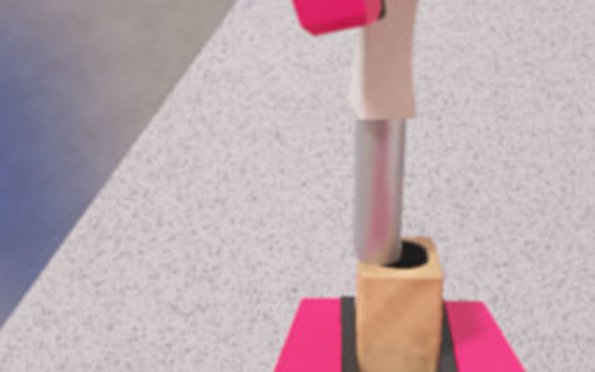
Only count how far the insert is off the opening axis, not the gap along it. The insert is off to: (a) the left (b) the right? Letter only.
a
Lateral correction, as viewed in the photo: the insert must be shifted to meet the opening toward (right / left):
Right
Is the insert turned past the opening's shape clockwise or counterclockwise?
counterclockwise
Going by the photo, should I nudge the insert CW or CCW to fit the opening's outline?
Nudge it 7° CW.
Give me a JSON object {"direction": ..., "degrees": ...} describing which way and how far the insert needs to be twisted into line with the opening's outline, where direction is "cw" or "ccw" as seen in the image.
{"direction": "cw", "degrees": 7}
